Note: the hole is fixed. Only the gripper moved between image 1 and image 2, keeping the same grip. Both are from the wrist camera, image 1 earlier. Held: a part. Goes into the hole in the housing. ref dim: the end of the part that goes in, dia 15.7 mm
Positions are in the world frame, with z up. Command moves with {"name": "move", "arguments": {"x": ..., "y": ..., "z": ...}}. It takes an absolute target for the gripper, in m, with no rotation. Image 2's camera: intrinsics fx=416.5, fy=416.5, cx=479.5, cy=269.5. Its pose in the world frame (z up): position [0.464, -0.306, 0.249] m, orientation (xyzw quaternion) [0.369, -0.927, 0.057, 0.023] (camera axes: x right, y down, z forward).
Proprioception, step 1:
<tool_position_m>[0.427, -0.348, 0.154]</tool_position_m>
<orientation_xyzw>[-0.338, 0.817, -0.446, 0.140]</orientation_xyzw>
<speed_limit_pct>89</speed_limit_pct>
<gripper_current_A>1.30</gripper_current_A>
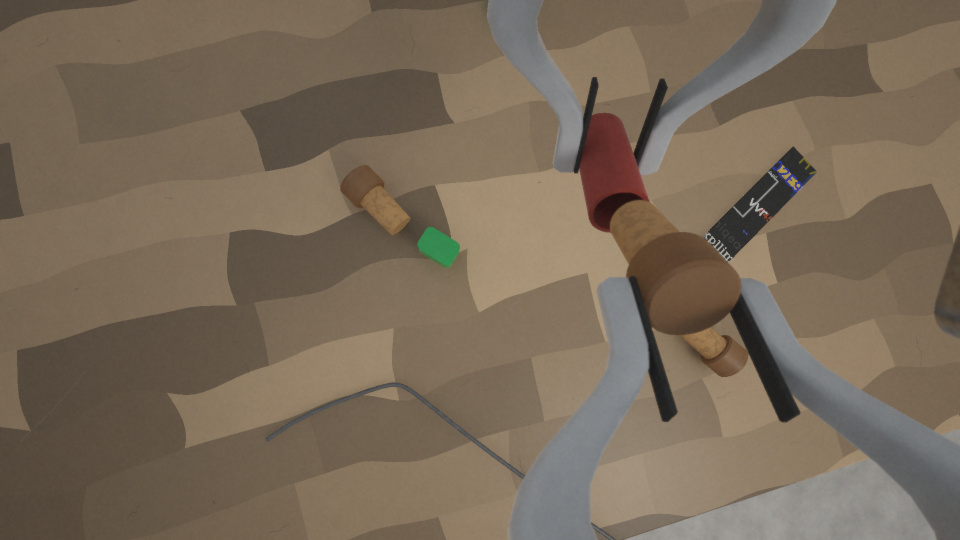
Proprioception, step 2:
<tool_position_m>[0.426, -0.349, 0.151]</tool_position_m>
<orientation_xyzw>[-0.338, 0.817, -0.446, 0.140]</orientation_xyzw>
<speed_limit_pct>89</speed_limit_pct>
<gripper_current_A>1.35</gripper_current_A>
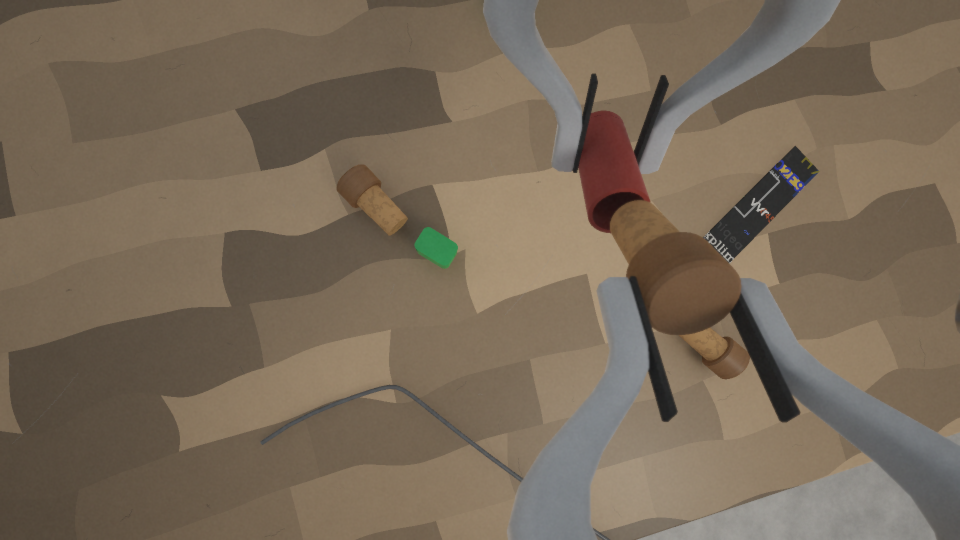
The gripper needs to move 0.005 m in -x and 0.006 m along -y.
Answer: {"name": "move", "arguments": {"x": 0.421, "y": -0.355, "z": 0.151}}
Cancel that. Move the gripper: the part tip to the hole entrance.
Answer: {"name": "move", "arguments": {"x": 0.432, "y": -0.348, "z": 0.151}}
